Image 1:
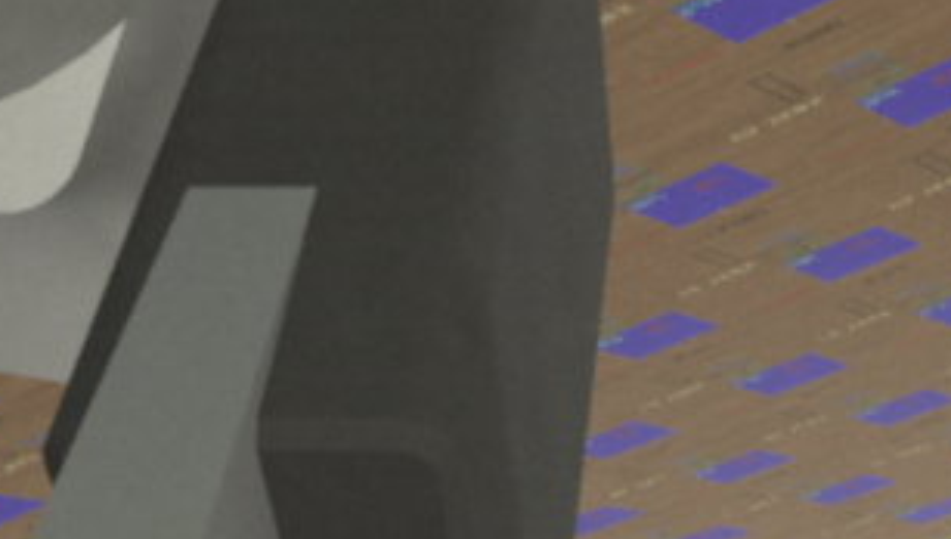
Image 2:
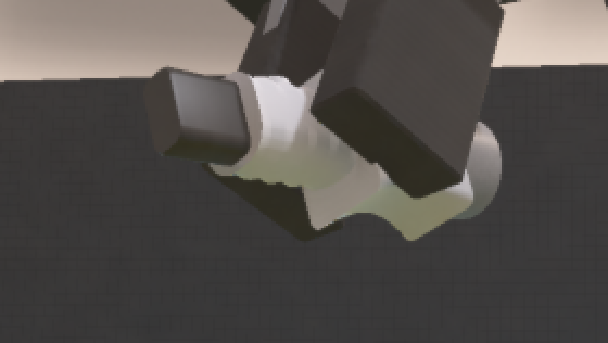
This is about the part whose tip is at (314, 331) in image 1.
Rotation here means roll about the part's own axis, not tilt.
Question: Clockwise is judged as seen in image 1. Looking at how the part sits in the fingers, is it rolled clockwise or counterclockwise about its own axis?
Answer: Clockwise
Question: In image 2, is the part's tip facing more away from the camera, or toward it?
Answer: Toward
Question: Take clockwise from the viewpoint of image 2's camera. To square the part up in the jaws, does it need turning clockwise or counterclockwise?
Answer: Clockwise
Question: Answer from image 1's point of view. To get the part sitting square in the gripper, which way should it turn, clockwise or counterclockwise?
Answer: Counterclockwise
